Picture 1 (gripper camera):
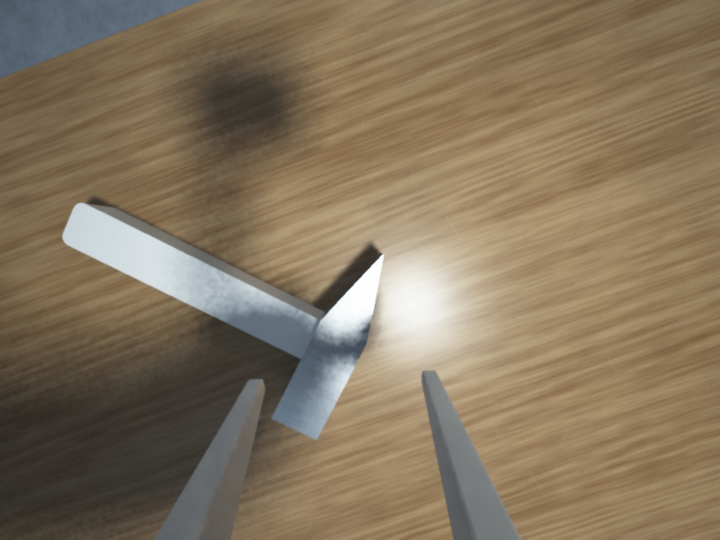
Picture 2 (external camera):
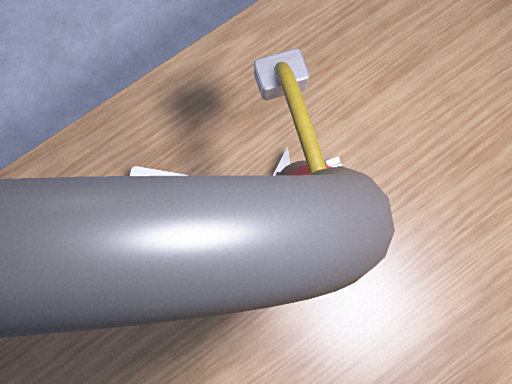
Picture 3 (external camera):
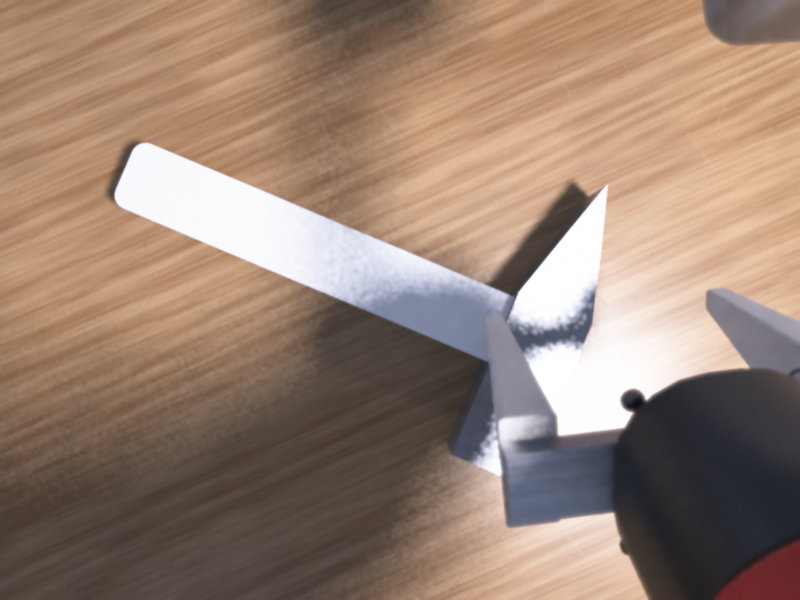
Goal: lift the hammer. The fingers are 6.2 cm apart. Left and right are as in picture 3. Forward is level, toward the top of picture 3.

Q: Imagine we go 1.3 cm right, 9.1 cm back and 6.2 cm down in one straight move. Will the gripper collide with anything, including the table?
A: No.
